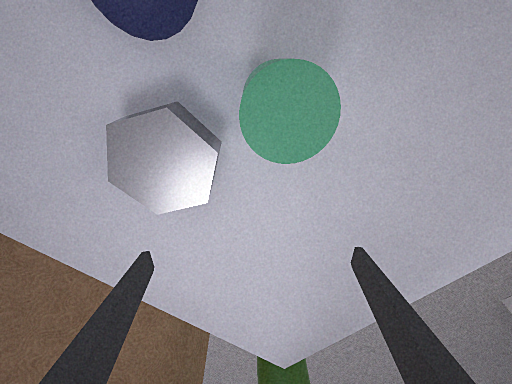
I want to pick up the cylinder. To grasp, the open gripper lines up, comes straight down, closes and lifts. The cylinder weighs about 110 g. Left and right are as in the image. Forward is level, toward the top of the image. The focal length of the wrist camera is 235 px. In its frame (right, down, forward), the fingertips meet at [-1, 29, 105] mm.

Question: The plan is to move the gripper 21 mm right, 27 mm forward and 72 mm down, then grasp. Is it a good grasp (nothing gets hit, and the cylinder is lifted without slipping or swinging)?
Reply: No.
